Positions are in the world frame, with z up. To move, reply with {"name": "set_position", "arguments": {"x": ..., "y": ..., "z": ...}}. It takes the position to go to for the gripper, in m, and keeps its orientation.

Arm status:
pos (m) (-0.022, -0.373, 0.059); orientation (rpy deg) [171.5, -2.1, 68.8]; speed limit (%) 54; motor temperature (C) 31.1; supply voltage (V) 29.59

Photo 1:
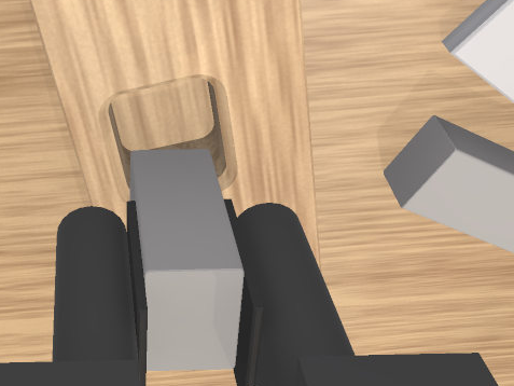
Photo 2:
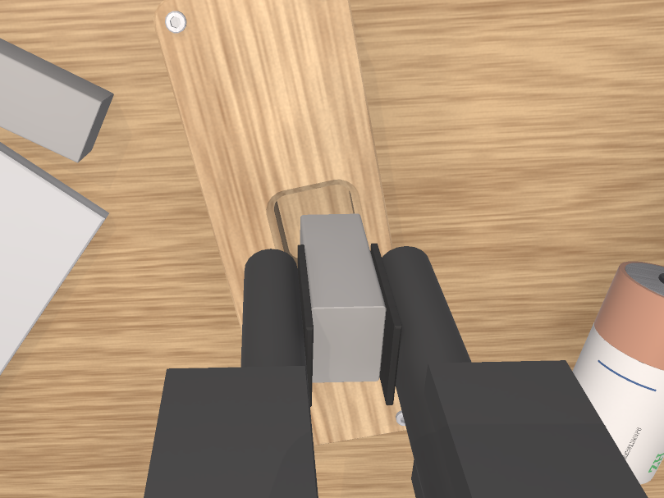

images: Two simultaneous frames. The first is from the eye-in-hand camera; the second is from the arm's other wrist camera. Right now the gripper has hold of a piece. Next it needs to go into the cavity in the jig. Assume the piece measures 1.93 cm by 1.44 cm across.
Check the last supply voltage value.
29.59 V
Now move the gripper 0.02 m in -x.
{"name": "set_position", "arguments": {"x": -0.042, "y": -0.373, "z": 0.059}}
